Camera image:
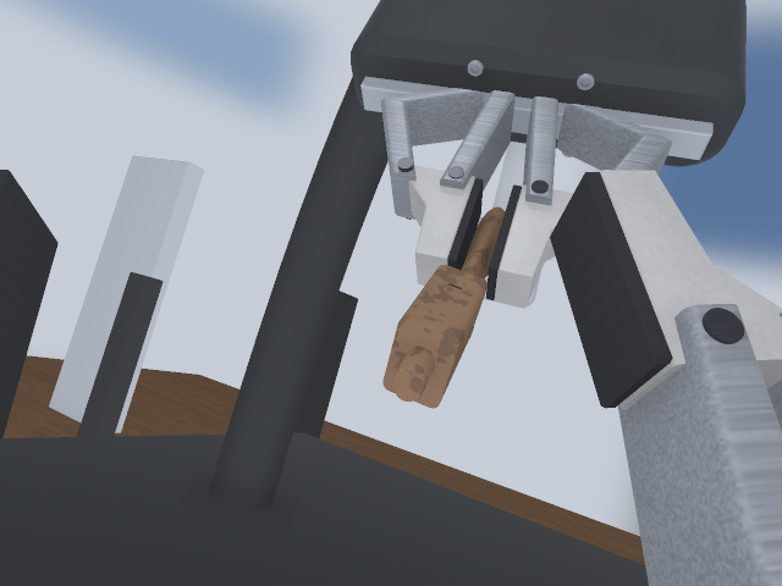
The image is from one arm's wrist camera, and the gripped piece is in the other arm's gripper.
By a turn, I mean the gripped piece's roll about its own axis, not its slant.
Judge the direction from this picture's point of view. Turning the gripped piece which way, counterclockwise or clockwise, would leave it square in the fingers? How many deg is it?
counterclockwise, 8°
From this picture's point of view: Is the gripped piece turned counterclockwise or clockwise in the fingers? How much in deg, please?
clockwise, 8°
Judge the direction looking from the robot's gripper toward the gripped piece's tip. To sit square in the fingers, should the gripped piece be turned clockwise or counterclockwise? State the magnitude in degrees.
clockwise, 8°
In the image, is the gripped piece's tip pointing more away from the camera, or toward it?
toward
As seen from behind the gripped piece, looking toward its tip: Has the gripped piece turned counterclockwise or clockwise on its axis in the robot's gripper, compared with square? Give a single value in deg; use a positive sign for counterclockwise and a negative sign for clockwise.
8
